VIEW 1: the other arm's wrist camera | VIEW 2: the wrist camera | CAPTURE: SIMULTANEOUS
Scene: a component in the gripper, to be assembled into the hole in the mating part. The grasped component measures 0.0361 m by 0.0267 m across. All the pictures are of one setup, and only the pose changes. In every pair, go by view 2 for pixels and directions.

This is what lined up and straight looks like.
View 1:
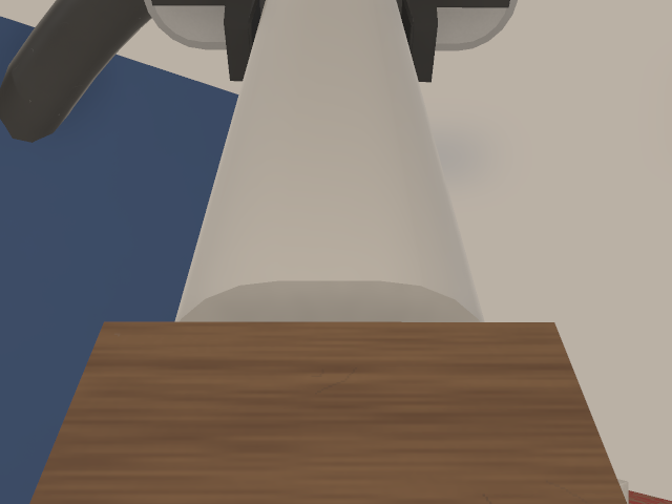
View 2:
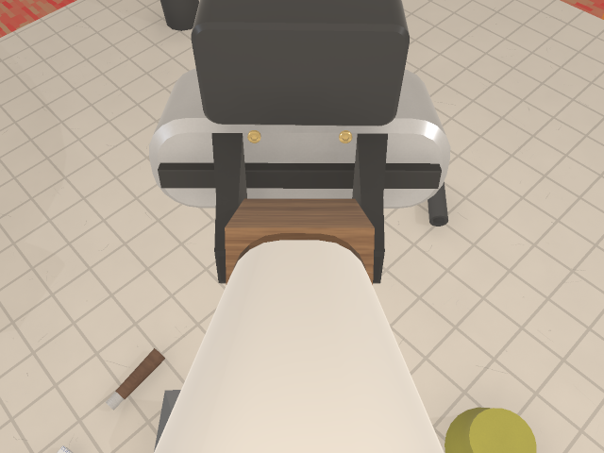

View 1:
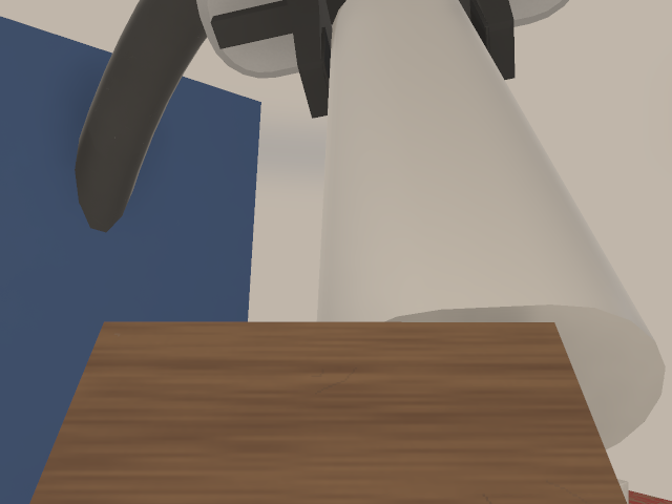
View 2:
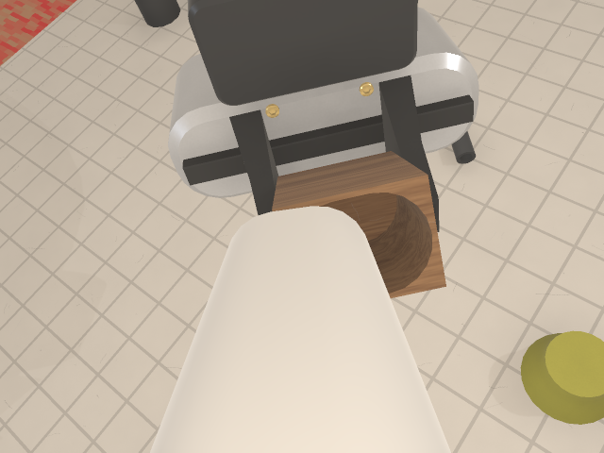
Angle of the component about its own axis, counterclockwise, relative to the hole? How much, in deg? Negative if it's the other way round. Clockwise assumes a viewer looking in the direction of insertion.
-5
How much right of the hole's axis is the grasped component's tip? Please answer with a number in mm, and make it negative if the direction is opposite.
-16.1
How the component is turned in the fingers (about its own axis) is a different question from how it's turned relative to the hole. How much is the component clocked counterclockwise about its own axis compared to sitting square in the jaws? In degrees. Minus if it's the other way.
8
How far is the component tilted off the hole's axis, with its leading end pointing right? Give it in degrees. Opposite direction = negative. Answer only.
1
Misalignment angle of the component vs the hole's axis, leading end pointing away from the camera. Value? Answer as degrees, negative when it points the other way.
-2
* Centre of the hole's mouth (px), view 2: (361, 248)

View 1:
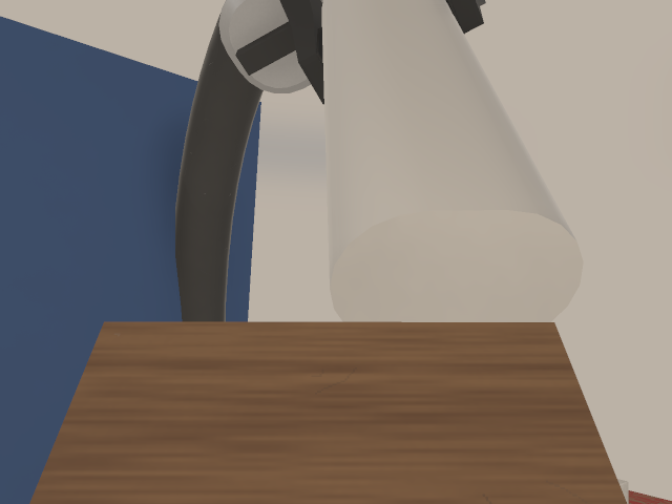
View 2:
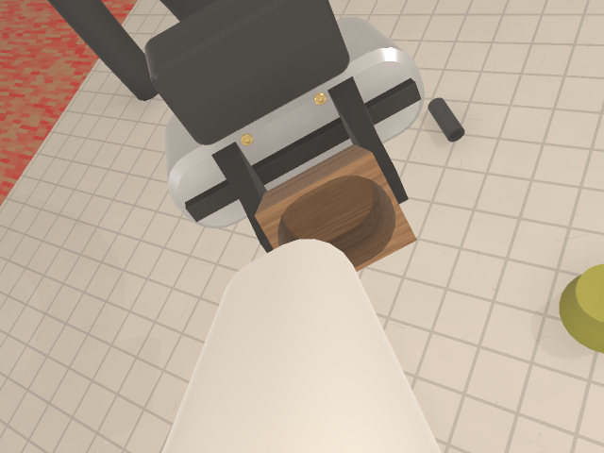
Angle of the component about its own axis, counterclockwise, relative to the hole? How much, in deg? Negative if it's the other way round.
0
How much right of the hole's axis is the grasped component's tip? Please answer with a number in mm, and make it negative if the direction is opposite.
-13.4
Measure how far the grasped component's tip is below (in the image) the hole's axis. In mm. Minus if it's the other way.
13.0
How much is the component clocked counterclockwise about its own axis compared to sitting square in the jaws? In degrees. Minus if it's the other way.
29
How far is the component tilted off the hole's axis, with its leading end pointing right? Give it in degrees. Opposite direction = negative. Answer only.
-1
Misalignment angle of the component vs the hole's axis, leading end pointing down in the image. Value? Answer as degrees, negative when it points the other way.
1
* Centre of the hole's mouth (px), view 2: (336, 228)

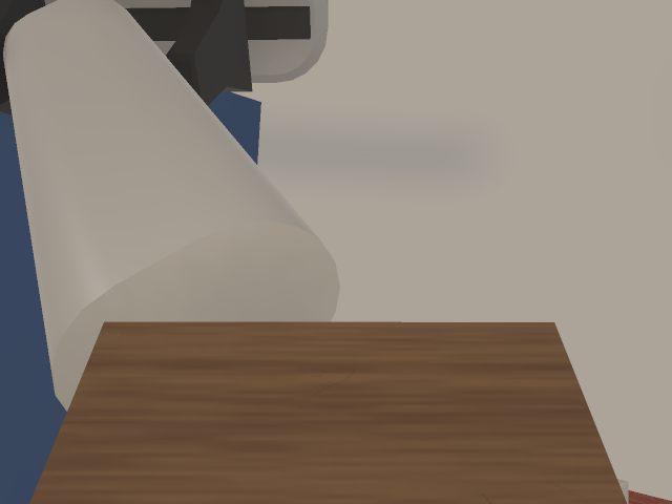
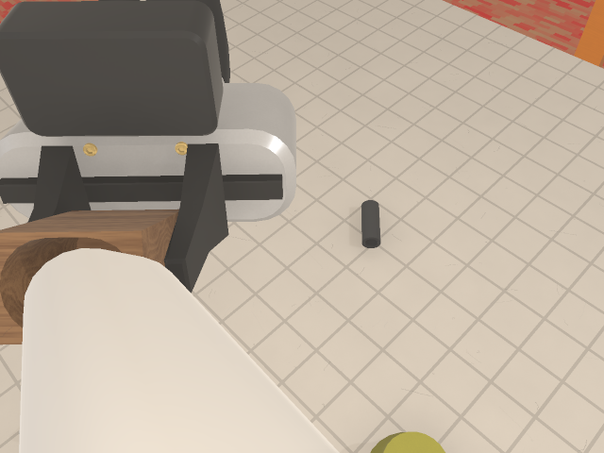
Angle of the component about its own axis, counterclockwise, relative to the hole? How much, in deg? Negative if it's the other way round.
-18
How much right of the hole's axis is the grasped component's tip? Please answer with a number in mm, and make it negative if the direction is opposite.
14.7
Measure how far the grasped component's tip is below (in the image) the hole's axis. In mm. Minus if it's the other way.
1.0
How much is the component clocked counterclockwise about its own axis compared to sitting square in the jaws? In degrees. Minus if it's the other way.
-17
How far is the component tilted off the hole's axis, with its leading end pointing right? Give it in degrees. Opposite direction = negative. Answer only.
-26
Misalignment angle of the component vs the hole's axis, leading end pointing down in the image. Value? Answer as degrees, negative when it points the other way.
-3
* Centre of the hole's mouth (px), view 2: (69, 288)

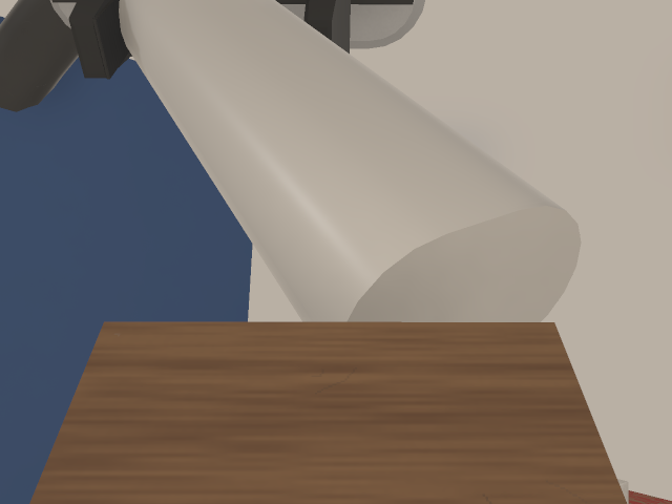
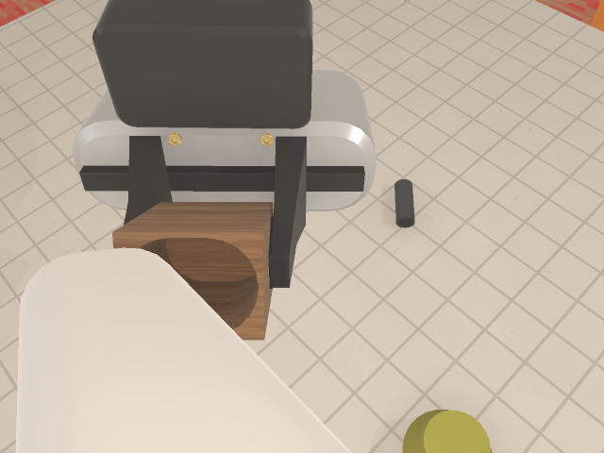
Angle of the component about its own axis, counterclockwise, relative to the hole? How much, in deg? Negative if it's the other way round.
0
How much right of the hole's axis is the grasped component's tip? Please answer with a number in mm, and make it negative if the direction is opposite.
-16.8
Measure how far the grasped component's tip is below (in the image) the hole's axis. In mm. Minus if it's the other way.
-1.0
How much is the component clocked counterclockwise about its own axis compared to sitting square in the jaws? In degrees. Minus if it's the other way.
0
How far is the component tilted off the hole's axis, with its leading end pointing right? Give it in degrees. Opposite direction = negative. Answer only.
-27
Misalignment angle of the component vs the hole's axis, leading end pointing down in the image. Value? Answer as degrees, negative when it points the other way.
0
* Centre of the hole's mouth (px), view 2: (190, 287)
